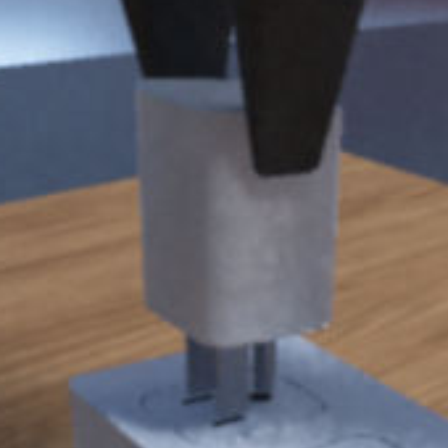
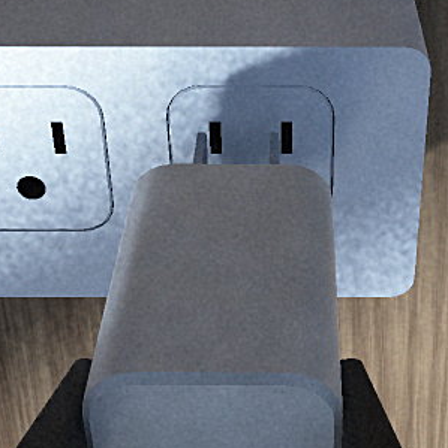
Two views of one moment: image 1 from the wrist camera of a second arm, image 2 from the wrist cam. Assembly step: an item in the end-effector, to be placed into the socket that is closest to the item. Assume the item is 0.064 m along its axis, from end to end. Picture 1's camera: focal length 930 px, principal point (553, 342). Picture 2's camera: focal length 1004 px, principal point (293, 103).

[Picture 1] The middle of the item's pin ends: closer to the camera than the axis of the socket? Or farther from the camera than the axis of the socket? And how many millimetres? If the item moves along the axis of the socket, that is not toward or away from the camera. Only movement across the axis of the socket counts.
1.8 mm closer
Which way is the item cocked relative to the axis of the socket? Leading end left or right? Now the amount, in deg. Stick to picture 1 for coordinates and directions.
1° left
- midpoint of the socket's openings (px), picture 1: (235, 403)
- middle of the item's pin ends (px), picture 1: (239, 396)
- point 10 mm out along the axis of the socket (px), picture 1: (234, 361)
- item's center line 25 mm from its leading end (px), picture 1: (239, 285)
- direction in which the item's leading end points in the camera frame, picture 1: [-0.12, 0.93, 0.36]
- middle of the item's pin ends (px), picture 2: (239, 169)
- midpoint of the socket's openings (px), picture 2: (251, 161)
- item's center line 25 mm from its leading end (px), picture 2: (231, 261)
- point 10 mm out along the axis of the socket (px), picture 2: (249, 193)
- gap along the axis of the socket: 2.5 mm
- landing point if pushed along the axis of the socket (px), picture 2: (240, 161)
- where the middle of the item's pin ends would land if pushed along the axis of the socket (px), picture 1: (240, 407)
